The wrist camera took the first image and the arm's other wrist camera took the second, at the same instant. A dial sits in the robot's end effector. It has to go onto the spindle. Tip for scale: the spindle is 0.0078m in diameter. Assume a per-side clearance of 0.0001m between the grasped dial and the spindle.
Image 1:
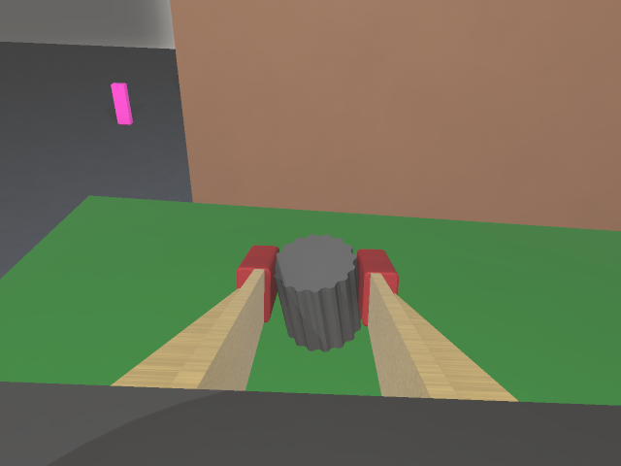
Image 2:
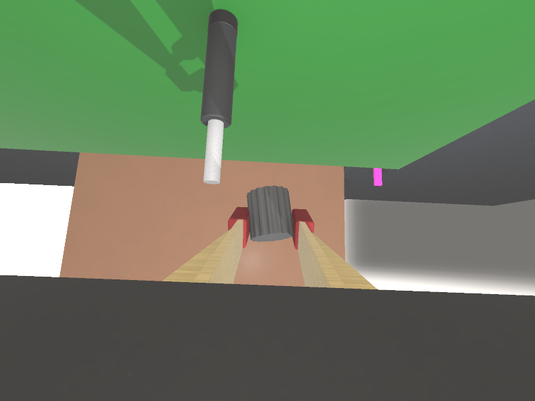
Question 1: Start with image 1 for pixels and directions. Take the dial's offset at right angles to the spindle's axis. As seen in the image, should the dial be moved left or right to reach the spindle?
Right
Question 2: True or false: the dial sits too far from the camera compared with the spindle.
True
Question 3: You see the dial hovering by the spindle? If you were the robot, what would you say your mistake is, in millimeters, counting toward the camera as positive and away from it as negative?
-7 mm
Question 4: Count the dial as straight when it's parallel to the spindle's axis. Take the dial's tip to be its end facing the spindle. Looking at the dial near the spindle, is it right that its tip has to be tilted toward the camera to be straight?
Yes
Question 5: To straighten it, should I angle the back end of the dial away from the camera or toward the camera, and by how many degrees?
Away from the camera, 10 degrees
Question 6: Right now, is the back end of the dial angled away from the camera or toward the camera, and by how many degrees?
Toward the camera, 10 degrees
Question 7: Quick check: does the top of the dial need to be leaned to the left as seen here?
No.
